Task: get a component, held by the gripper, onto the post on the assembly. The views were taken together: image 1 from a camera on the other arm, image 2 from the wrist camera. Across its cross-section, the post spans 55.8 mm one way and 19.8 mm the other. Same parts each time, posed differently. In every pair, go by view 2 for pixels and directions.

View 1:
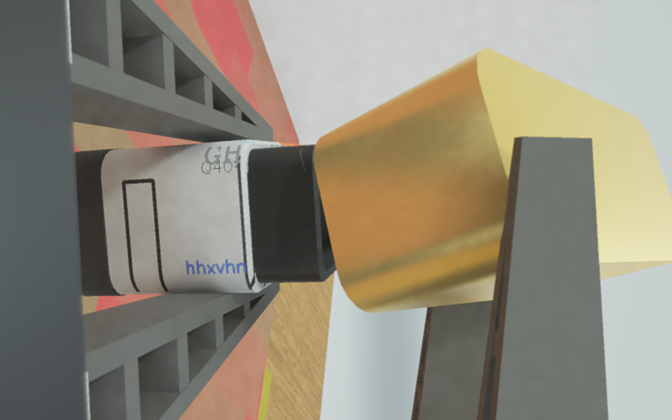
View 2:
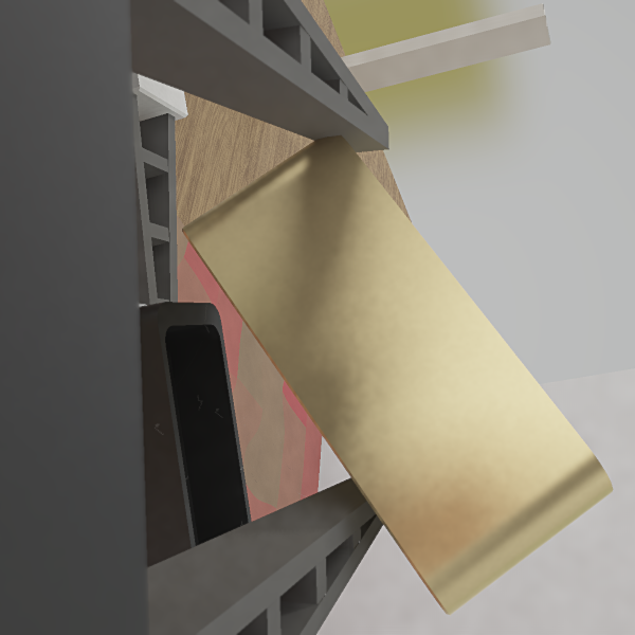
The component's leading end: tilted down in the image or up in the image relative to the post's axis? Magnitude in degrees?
Down, 28°
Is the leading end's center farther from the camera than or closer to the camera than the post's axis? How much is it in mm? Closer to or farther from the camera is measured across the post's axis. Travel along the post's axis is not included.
Closer, 5.1 mm
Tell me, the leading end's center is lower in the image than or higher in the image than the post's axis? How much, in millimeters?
Higher, 8.3 mm
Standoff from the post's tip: 17.8 mm

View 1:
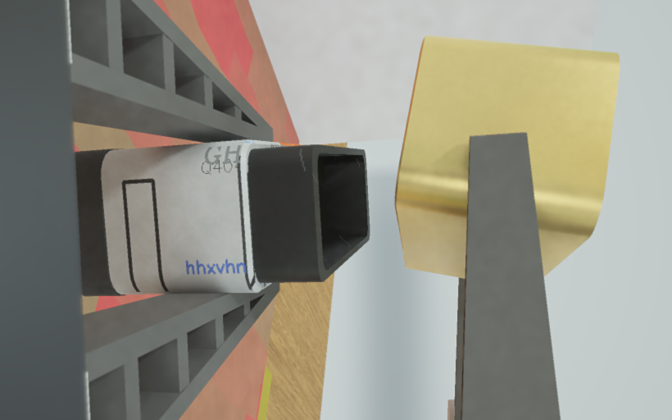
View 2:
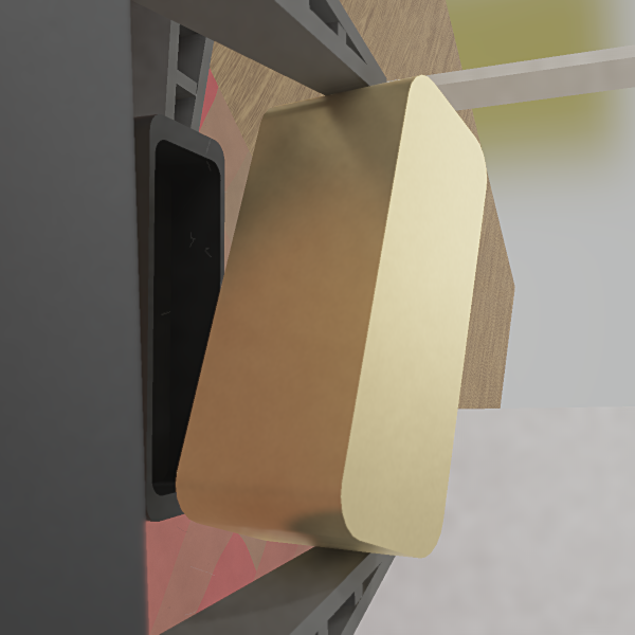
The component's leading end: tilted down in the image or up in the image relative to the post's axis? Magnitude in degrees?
Down, 1°
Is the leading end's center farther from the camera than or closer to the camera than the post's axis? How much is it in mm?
Farther, 4.2 mm
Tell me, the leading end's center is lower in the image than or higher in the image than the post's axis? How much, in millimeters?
Lower, 0.4 mm
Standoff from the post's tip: 11.9 mm

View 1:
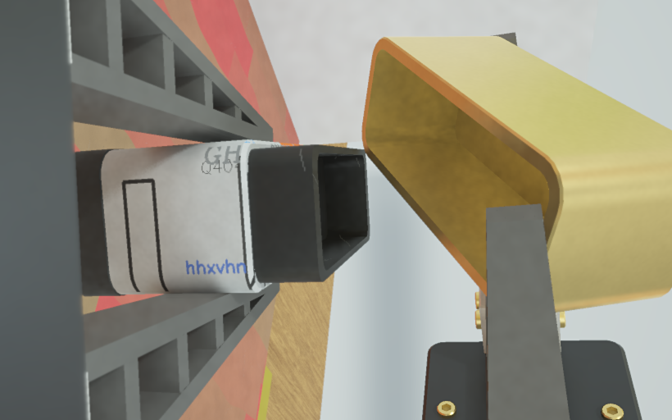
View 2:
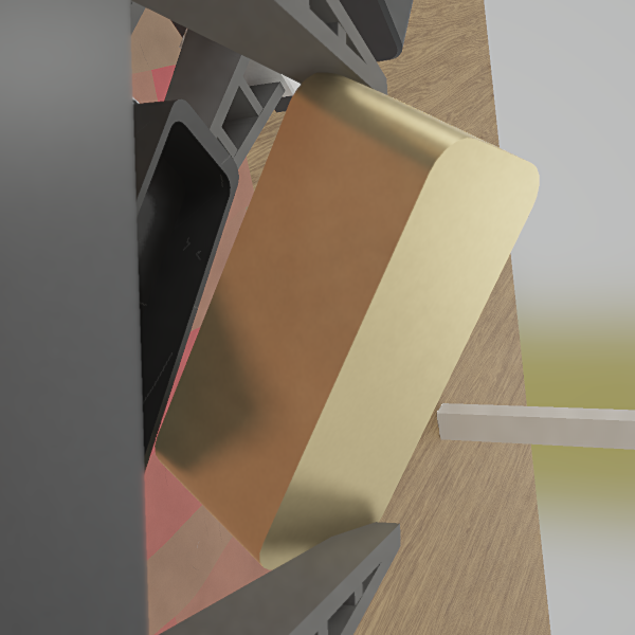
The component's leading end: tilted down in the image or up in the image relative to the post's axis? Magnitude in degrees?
Up, 27°
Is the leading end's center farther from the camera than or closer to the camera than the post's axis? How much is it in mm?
Farther, 8.5 mm
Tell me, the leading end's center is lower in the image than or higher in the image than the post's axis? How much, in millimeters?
Higher, 0.6 mm
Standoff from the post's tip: 15.7 mm

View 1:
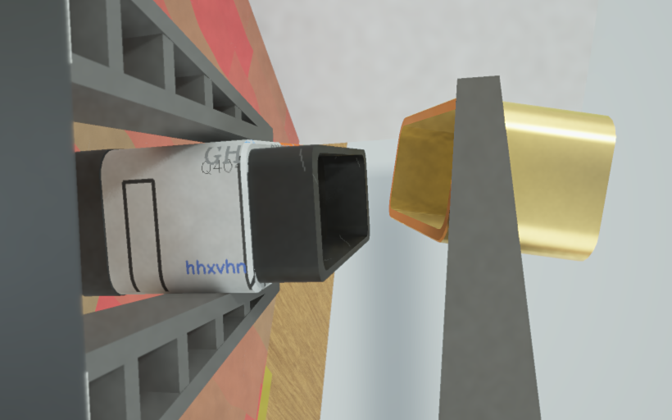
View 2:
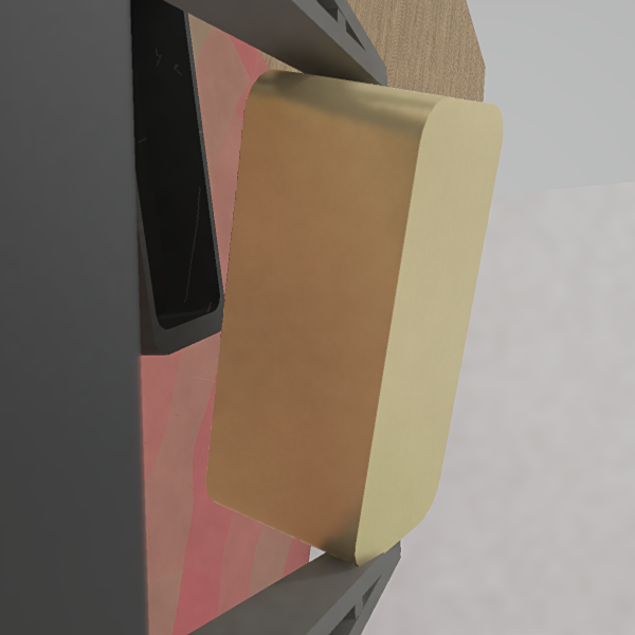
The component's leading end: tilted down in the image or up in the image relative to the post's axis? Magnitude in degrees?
Up, 15°
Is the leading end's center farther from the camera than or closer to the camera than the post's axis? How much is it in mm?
Farther, 6.4 mm
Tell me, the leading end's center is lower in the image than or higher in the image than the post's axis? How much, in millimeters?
Lower, 21.6 mm
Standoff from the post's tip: 11.5 mm

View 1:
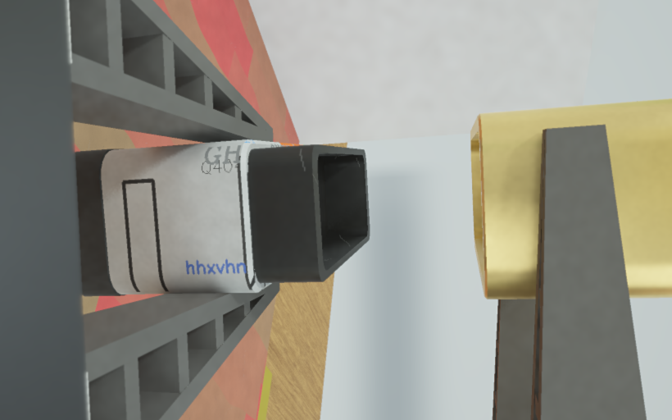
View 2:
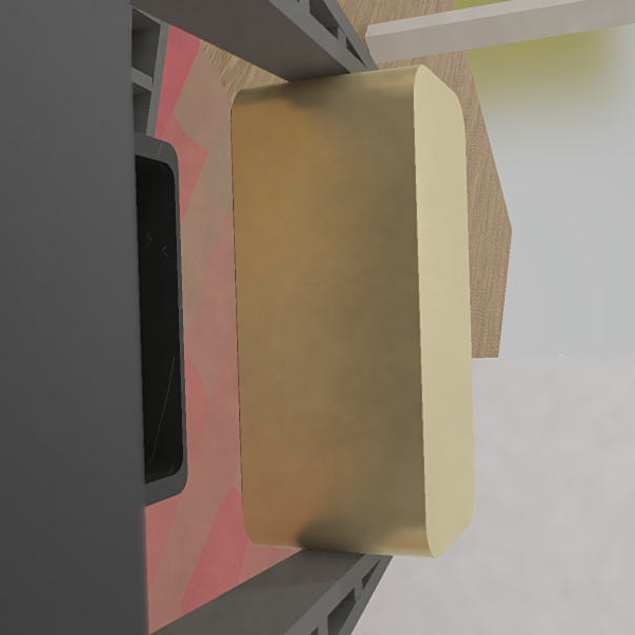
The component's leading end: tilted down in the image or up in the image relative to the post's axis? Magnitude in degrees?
0°
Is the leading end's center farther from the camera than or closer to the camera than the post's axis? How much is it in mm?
Closer, 0.1 mm
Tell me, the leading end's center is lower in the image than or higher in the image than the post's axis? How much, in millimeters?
Lower, 0.1 mm
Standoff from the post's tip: 22.2 mm
